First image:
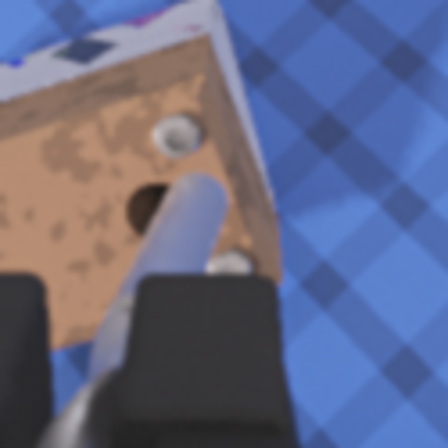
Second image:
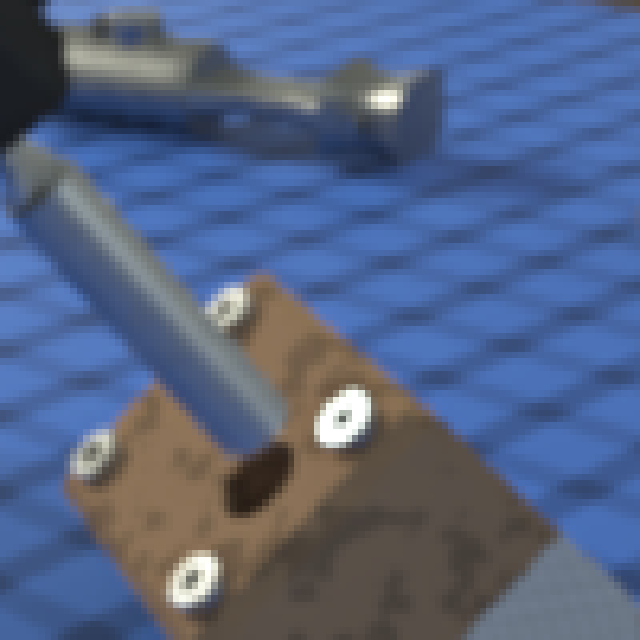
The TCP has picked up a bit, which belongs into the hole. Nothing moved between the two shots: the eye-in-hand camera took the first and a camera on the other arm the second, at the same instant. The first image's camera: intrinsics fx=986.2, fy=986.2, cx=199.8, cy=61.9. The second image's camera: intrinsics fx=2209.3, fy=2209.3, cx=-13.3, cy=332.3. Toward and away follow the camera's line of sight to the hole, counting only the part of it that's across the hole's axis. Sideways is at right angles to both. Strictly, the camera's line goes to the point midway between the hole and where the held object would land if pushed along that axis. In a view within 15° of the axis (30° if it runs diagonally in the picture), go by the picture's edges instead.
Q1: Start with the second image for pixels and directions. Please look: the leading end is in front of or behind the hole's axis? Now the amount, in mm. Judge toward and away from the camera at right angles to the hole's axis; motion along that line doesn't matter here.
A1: in front, 7.0 mm
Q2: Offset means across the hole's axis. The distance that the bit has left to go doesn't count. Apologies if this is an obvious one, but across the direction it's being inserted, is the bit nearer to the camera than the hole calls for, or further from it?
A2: nearer
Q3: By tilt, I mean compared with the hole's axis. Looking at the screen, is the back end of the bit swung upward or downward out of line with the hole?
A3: upward
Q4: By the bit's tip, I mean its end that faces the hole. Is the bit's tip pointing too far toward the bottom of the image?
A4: Yes
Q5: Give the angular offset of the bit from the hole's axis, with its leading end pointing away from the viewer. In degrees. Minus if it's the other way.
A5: -6
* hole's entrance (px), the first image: (158, 212)
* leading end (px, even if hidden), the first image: (198, 199)
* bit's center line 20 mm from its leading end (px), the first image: (164, 279)
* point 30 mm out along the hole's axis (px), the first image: (135, 356)
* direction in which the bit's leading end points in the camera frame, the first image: [0.17, -0.26, 0.95]
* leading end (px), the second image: (260, 433)
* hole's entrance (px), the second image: (258, 479)
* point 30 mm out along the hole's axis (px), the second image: (28, 279)
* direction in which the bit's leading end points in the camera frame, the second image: [0.65, 0.69, 0.33]
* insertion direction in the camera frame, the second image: [0.69, 0.58, 0.42]
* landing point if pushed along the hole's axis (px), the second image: (315, 481)
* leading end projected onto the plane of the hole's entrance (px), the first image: (200, 172)
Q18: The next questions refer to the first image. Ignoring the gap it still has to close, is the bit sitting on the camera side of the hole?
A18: Yes
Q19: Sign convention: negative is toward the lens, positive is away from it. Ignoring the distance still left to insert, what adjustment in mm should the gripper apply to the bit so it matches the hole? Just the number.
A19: 6.2
